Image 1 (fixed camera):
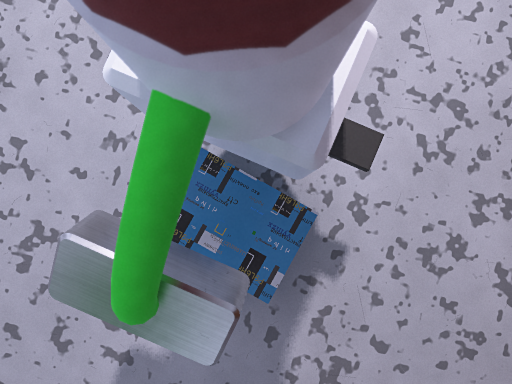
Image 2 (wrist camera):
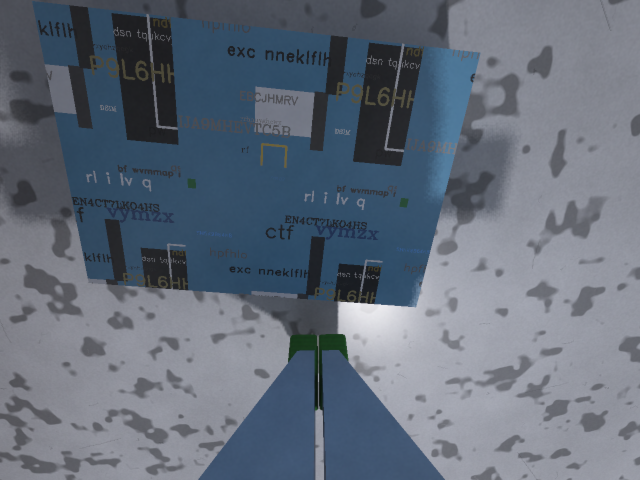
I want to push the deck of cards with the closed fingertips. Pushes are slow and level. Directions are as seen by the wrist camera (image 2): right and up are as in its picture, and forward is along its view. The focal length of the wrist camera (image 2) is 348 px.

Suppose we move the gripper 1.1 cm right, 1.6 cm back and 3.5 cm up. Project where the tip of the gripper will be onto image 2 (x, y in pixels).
(356, 244)

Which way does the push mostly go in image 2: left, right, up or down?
up

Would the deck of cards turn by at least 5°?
Yes
